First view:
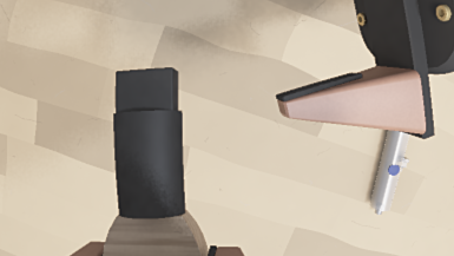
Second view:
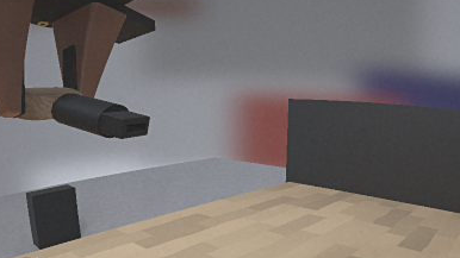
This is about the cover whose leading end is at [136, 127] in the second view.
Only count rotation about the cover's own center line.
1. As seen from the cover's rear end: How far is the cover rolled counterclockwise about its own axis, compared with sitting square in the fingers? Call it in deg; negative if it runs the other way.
-6
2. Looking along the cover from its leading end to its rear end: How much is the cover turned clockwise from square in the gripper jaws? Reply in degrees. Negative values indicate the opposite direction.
-6
